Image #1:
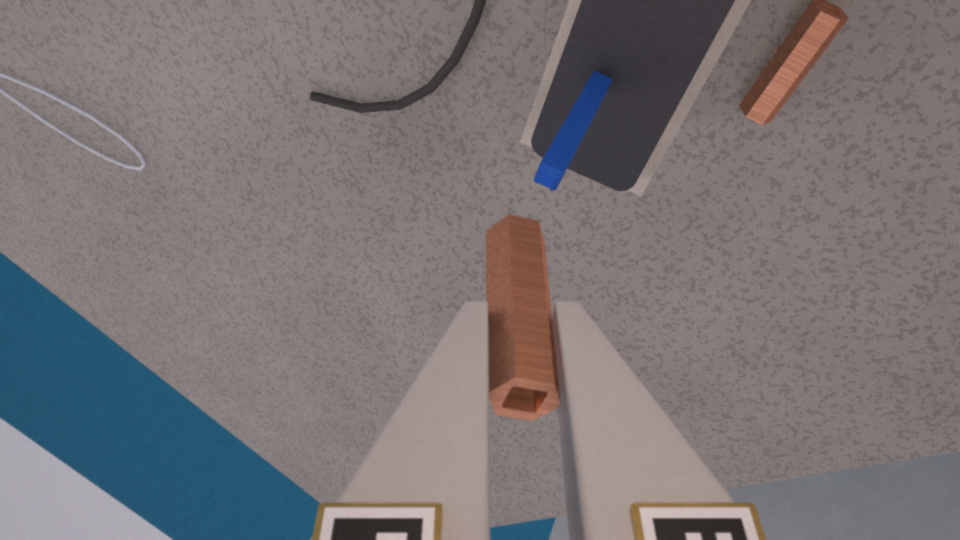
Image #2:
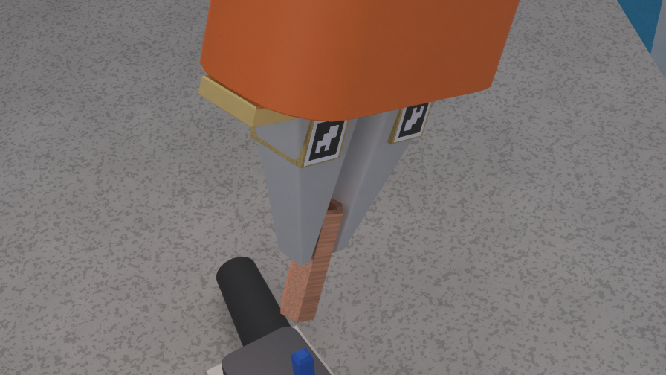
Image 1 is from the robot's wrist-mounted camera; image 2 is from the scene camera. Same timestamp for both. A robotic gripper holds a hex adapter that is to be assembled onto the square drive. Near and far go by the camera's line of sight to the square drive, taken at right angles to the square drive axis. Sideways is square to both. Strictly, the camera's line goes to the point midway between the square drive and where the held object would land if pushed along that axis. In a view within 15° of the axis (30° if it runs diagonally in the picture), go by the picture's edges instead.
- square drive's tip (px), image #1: (546, 179)
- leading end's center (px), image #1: (515, 236)
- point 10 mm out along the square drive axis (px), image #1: (534, 201)
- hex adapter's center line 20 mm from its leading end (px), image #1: (519, 301)
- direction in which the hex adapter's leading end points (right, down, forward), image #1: [0.00, -0.71, 0.71]
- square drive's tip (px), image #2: (302, 354)
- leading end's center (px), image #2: (297, 311)
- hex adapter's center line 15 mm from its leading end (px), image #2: (306, 276)
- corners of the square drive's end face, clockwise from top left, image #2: (292, 352), (304, 346), (311, 355), (299, 362)
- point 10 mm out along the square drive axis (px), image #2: (300, 337)
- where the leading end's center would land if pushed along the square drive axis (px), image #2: (302, 354)
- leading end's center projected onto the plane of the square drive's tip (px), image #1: (546, 179)
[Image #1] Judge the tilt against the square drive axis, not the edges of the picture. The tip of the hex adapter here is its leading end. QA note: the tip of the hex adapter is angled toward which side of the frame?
Left
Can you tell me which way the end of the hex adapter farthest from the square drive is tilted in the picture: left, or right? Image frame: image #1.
Right
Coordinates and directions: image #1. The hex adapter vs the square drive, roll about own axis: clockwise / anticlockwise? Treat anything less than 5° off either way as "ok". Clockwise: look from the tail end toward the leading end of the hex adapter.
ok
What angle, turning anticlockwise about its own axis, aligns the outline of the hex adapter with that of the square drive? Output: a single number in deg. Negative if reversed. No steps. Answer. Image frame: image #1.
2
